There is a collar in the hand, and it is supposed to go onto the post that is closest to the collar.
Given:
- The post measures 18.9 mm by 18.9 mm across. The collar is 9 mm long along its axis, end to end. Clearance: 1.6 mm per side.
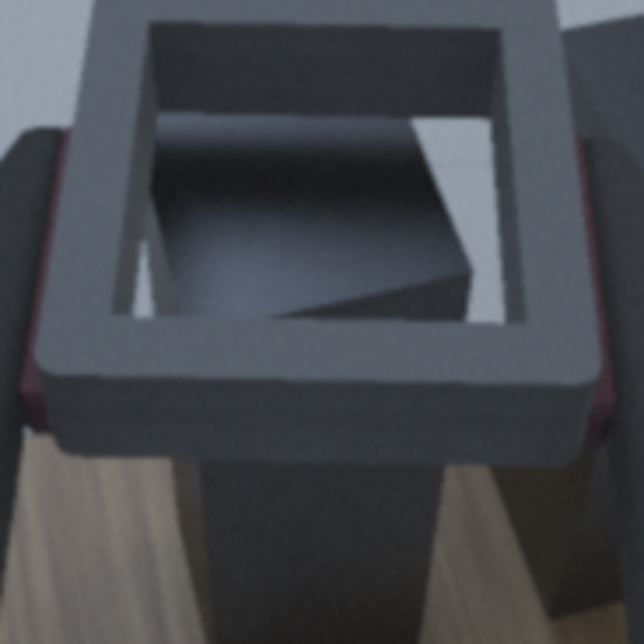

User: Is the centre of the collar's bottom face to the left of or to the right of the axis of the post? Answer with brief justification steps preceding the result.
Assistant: Lower end at (320, 250), post at (294, 188)
Gap along the axis ≈ 3.5 mm
Pushed straight on, it lands at (320, 283)
Its miss has a component of 26.1 px right
Scale that way ≈ 15.28 px/mm
Offset = 26.1 / 15.28 = 1.7 mm
Answer: right
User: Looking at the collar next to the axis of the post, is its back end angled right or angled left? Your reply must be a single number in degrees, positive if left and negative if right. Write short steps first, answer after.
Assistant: Lower end at (320, 250)
10 mm back along its center line: (322, 146)
If it were straight, that would be at (322, 147)
The difference has a component of 0.4 px left
At about 17.4 px/mm, that's 0.4 / 17.4 = 0.0 mm
Its back end leans asin(0.0 / 10) = 0° that way
Answer: 0
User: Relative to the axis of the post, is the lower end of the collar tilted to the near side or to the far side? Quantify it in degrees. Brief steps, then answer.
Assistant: If it were straight, the collar would be seen about 36° from end-on
It's seen about 37° from end-on
Its back end leans 37 - 36 = 1° to the far side, so its lower end points to the near side
Answer: 1 degree to the near side
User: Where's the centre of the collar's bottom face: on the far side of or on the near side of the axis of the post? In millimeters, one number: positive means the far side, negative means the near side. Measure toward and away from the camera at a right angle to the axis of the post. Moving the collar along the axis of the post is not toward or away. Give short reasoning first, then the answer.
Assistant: Lower end at (320, 250), post at (294, 188)
Gap along the axis ≈ 3.5 mm
Pushed straight on, it lands at (320, 283)
Its miss has a component of 93.8 px to the near side
Scale that way ≈ 12.32 px/mm
Offset = 93.8 / 12.32 = 7.6 mm
Answer: -7.6
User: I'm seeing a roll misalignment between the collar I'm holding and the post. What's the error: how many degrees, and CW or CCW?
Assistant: 16° CW
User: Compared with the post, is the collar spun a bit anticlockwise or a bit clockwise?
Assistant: clockwise
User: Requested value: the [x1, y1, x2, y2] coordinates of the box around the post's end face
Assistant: [129, 62, 474, 335]
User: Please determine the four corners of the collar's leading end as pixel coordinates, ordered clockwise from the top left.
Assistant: (108, 72), (540, 80), (581, 469), (50, 459)
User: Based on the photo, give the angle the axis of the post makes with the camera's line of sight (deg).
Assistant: 38
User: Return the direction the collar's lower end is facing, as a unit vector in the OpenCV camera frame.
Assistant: [-0.01, 0.68, 0.73]
